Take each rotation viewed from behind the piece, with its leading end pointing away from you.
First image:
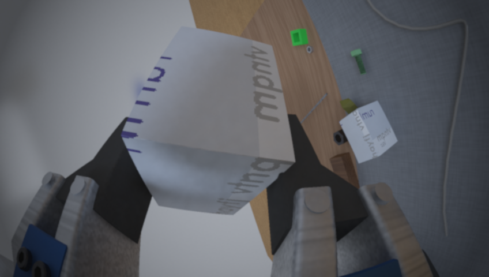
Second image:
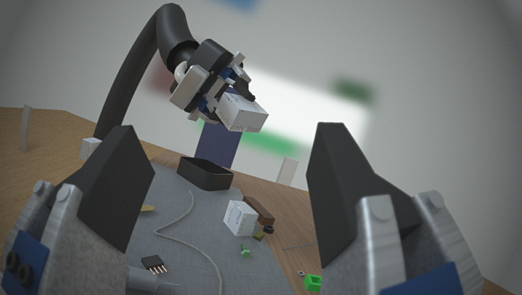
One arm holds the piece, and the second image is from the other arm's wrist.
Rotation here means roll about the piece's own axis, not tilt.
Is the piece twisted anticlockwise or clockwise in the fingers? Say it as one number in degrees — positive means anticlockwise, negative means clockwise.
-16
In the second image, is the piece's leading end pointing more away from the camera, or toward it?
Toward
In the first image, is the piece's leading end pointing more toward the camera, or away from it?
Away
